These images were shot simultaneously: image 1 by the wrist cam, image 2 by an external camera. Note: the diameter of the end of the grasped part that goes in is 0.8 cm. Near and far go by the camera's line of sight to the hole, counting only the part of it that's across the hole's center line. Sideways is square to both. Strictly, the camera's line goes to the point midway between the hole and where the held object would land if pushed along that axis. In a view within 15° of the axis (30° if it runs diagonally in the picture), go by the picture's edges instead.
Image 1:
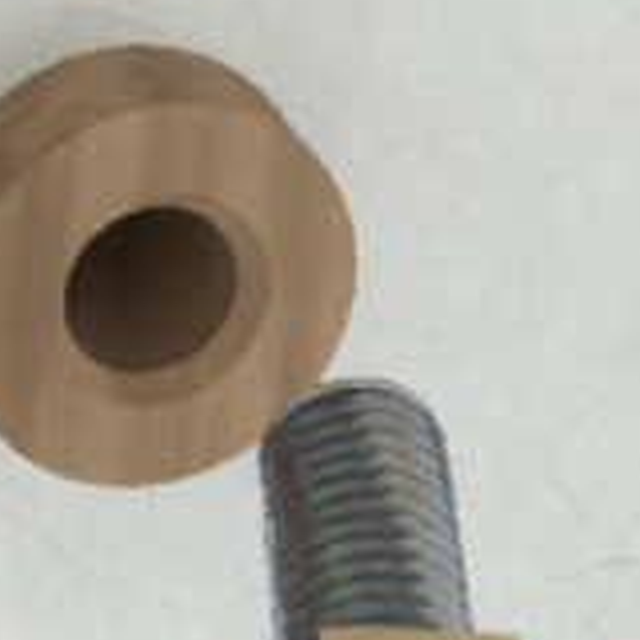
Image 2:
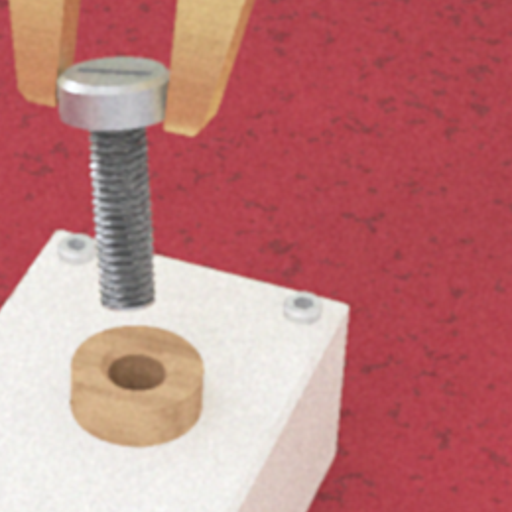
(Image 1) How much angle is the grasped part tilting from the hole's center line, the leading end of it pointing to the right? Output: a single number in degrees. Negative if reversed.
18

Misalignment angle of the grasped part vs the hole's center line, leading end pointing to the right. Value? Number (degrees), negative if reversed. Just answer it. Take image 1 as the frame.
18

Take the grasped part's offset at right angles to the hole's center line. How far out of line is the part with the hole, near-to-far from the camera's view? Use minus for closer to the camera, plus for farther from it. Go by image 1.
+3 mm

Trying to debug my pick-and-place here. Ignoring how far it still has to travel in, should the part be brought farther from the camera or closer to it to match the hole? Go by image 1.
Closer
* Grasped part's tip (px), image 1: x=351, y=447
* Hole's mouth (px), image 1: x=158, y=301
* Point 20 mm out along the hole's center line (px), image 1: x=307, y=514
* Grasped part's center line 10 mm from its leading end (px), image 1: x=369, y=601
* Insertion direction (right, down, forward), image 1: [-0.23, -0.56, 0.80]
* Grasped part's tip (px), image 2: x=128, y=302
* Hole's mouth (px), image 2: x=137, y=366
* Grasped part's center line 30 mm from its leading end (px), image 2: x=115, y=92
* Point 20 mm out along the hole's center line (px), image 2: x=141, y=253
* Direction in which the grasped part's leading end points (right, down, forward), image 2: [0.05, 0.94, 0.35]
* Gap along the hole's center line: 14 mm
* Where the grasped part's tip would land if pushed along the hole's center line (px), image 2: x=125, y=383
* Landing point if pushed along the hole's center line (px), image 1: x=242, y=301

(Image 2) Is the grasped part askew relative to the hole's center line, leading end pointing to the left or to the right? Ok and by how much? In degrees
Right, 5°

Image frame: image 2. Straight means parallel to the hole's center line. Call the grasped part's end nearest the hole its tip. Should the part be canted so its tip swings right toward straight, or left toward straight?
Left
